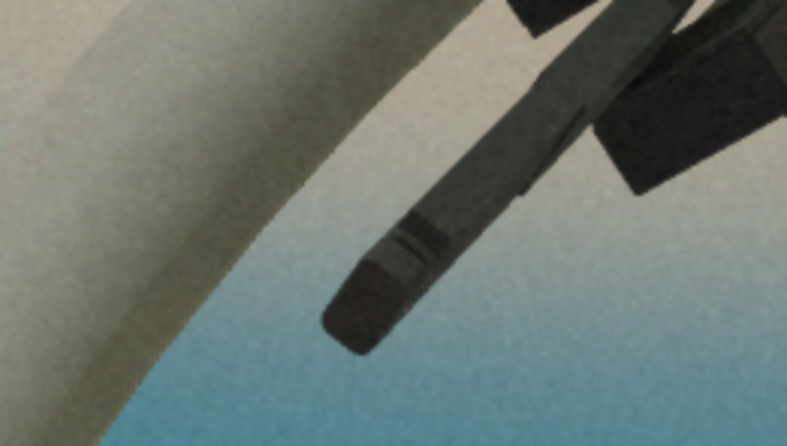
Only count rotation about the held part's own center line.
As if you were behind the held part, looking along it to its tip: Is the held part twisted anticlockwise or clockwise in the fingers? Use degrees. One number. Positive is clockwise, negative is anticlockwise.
+21
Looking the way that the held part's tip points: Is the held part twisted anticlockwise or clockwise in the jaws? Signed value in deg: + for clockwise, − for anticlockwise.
+21
